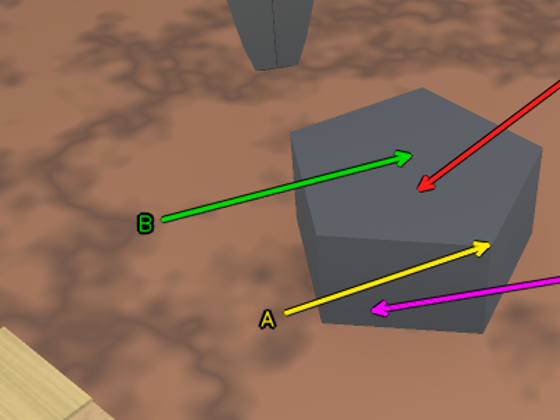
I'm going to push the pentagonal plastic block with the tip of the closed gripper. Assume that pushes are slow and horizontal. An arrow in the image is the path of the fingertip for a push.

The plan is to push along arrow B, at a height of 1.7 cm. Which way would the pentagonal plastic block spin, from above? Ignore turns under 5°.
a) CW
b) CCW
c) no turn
a

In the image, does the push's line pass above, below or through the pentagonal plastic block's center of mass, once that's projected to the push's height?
Above it

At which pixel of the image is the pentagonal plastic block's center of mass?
(411, 210)

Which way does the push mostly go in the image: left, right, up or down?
right
